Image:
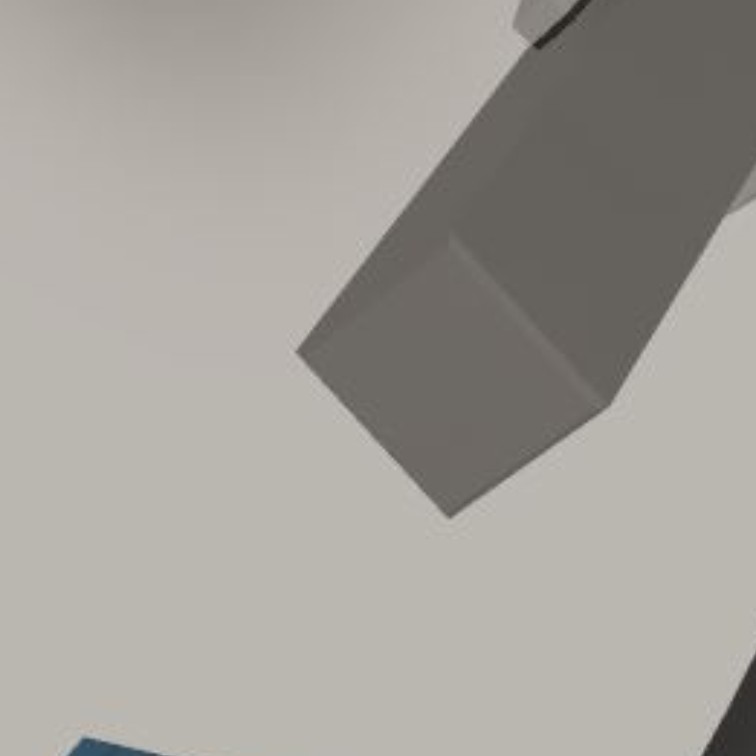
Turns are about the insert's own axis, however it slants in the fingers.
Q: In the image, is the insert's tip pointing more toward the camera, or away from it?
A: toward

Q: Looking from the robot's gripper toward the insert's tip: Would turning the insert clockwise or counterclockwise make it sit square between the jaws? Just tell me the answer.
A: clockwise
